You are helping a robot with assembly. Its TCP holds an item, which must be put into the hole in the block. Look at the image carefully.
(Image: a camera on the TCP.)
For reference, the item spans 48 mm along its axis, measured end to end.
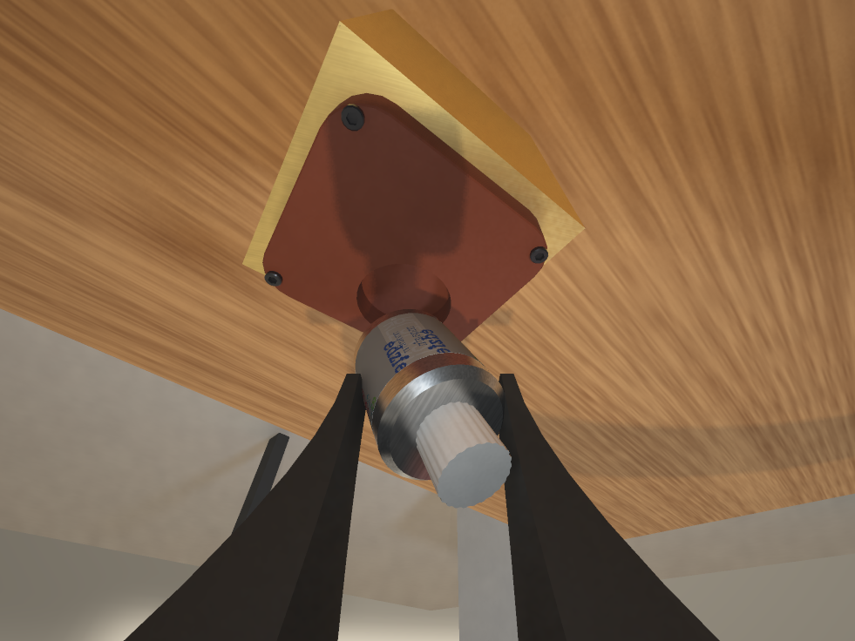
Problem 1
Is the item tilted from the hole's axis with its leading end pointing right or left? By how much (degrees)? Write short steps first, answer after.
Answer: Leading end at (402, 352)
30 mm back along its center line: (439, 414)
If it were straight, that would be at (390, 451)
The difference has a component of 42.1 px right
At about 4.48 px/mm, that's 42.1 / 4.48 = 9.4 mm
Its tail end leans asin(9.4 / 30) = 18° that way, so its leading end points left
=> left, 18°

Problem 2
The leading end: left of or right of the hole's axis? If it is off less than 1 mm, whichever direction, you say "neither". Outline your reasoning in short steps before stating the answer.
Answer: Leading end at (402, 352), hole at (404, 303)
Gap along the axis ≈ 22.7 mm
Pushed straight in, it lands at (409, 302)
Its miss has a component of 4.8 px right
Scale that way ≈ 2.96 px/mm
Offset = 4.8 / 2.96 = 1.6 mm
=> right

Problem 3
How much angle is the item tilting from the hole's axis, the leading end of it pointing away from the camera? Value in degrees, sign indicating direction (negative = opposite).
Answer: 23
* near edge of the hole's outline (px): (409, 264)
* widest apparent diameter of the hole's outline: 95 px
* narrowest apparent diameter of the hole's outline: 72 px
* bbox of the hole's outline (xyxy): [356, 263, 451, 336]
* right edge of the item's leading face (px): (441, 352)
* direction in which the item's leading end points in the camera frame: [-0.35, -0.37, 0.86]
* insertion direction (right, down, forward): [0.02, -0.68, 0.73]
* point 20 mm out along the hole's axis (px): (397, 346)
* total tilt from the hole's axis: 29°
